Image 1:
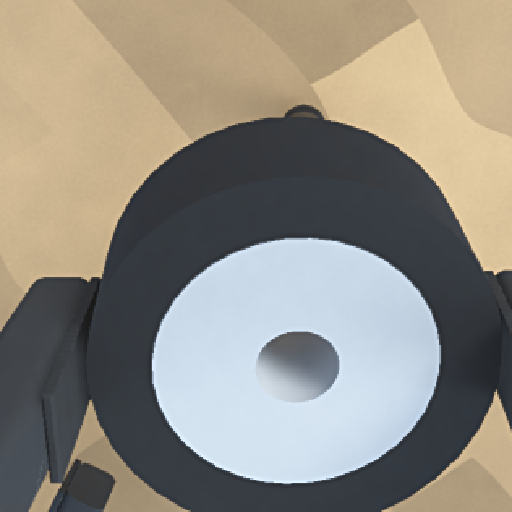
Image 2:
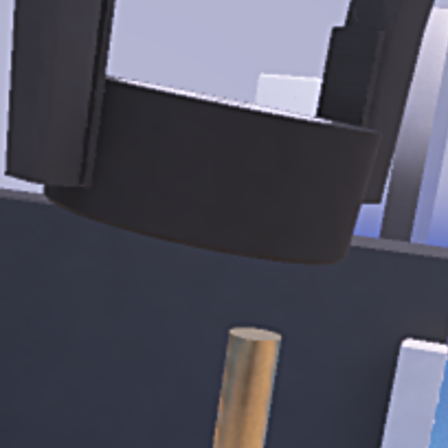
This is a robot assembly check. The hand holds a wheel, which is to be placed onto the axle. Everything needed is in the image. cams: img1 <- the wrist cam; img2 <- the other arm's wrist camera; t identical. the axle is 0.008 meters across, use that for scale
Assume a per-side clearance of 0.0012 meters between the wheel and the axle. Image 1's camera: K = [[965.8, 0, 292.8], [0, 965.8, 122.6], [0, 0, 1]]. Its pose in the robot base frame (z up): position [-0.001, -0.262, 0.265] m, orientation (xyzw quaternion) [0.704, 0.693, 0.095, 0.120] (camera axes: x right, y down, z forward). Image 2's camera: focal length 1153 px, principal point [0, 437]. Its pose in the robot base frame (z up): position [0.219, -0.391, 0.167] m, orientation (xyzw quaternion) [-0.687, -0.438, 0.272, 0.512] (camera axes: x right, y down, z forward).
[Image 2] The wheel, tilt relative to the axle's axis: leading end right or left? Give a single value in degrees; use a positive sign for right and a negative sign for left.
-6
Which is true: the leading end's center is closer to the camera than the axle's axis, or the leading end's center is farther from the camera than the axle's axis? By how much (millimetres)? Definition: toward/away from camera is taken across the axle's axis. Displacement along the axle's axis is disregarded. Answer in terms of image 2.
16.5 mm farther
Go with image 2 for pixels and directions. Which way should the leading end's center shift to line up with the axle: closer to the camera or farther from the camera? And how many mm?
16.5 mm closer
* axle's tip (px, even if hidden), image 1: [287, 358]
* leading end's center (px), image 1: [287, 282]
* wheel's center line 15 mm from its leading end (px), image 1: [294, 341]
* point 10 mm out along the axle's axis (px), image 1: [285, 393]
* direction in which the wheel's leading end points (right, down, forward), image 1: [-0.07, -0.35, 0.93]
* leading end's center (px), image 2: [191, 225]
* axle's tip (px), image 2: [255, 334]
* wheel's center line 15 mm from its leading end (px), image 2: [213, 135]
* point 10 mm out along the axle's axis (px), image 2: [264, 271]
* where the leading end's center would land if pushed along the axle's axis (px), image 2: [181, 304]
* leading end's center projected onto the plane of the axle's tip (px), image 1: [290, 243]
